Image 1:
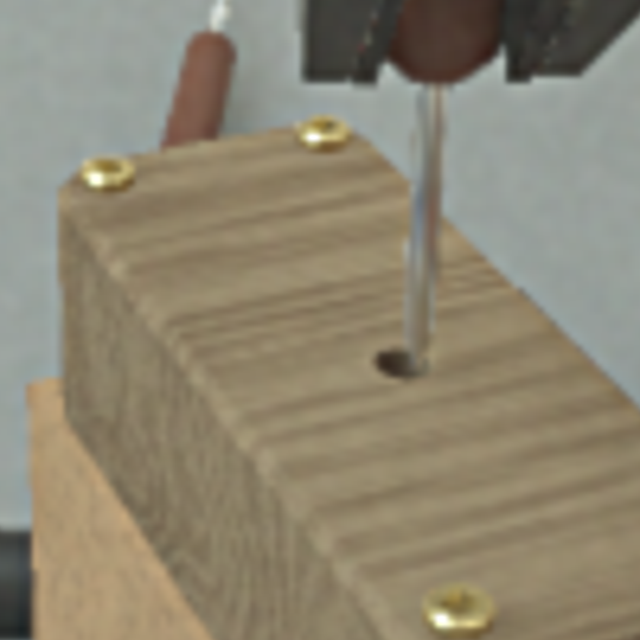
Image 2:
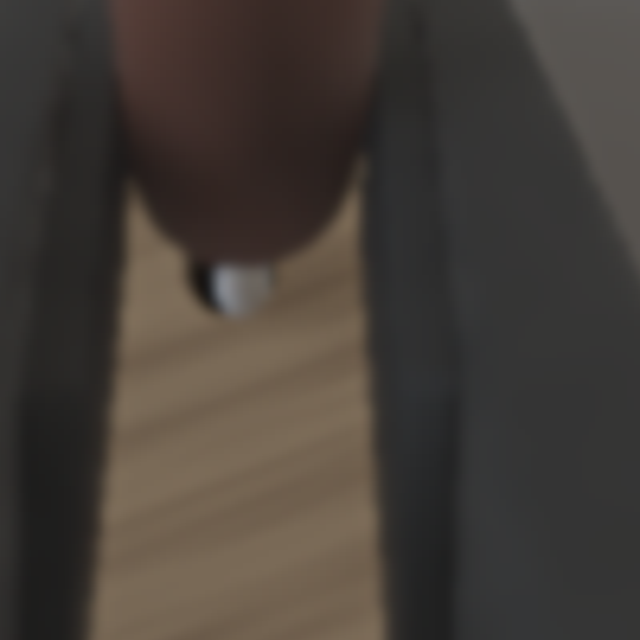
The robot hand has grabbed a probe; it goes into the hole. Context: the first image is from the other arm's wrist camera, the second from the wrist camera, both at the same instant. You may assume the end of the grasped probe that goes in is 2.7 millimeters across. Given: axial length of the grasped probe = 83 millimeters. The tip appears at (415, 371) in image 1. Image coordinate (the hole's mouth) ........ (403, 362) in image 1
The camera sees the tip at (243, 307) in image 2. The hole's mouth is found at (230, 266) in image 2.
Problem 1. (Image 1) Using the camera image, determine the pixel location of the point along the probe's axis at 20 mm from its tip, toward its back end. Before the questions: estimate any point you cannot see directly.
(428, 168)
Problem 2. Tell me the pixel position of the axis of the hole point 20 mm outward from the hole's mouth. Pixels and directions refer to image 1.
(416, 161)
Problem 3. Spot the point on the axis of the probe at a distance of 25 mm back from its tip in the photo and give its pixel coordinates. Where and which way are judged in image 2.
(245, 187)
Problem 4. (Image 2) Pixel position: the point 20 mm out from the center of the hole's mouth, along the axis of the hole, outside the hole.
(232, 170)
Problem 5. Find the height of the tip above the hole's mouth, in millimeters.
0.5
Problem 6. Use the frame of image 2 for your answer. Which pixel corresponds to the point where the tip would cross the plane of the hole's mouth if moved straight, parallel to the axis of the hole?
(243, 309)
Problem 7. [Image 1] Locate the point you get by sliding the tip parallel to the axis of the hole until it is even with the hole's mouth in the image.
(415, 376)
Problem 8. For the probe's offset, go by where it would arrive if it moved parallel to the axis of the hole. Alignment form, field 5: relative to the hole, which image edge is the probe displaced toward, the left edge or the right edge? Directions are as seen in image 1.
Right edge
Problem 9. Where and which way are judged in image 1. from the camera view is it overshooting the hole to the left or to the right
to the right
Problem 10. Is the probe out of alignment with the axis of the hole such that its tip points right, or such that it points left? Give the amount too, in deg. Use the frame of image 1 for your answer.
0 degrees
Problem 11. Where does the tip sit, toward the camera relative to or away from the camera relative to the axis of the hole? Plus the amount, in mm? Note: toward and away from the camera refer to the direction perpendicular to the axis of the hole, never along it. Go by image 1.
2.2 mm toward
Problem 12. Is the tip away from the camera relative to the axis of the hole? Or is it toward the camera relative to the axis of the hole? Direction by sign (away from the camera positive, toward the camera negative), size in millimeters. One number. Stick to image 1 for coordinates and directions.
-2.2
